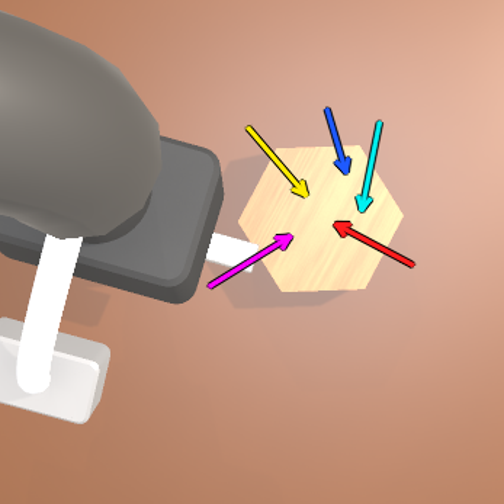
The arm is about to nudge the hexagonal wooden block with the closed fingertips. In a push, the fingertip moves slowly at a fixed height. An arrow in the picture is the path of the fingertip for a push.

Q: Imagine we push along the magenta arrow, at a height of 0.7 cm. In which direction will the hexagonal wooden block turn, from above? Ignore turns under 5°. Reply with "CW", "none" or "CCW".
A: none

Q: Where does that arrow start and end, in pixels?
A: From (210, 286) to (289, 236)
